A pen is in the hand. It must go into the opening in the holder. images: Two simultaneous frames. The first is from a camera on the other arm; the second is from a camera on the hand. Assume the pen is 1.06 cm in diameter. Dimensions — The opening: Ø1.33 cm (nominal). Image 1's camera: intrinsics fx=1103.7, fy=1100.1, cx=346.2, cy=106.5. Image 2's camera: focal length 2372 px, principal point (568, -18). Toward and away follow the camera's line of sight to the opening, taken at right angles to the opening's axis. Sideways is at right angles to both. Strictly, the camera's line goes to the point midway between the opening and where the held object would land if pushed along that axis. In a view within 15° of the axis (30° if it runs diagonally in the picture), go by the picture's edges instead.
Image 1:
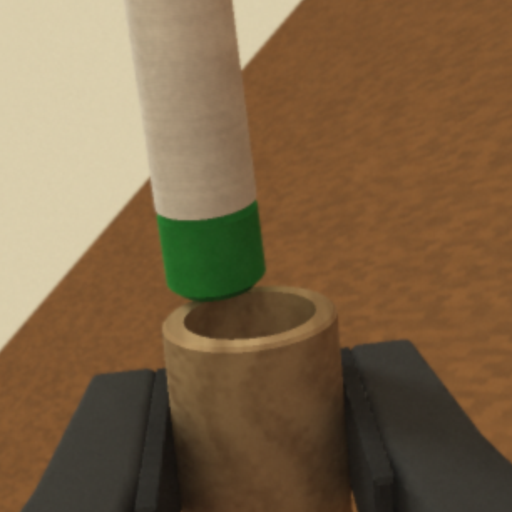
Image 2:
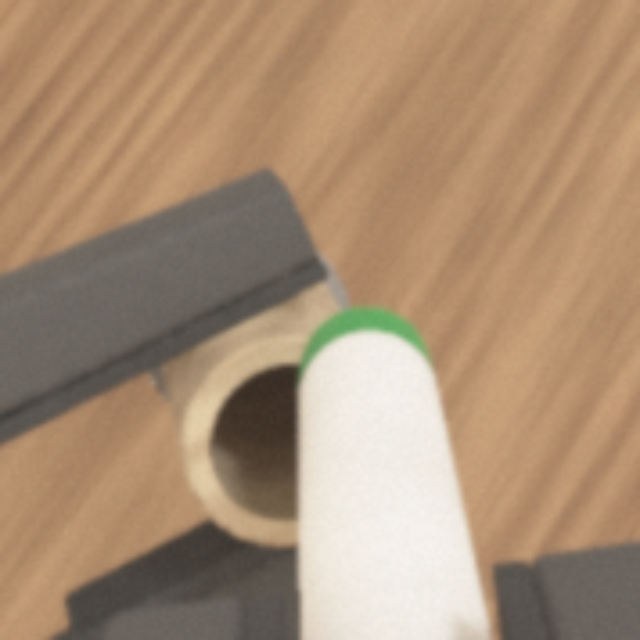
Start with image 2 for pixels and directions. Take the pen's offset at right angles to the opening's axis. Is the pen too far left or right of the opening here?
right

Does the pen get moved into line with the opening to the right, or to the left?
left

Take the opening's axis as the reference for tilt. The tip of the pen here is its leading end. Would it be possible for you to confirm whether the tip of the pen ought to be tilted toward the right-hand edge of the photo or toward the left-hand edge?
It ought to be tilted toward the left-hand edge.

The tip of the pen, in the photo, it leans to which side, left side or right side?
right

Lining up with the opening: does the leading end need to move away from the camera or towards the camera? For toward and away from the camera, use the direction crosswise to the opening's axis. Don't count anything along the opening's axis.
away

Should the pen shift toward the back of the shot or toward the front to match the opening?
Toward the back
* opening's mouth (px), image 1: (249, 314)
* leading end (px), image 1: (217, 283)
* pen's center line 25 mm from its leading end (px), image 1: (186, 57)
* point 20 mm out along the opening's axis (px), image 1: (232, 118)
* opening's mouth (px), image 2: (291, 442)
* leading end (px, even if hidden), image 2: (364, 367)
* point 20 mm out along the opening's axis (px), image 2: (320, 517)
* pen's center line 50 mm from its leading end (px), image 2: (388, 581)
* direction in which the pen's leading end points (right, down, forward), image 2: [-0.11, -0.10, 0.99]
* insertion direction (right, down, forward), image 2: [-0.22, -0.09, 0.97]
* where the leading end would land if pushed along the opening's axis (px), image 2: (363, 364)
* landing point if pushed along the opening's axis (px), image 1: (218, 291)
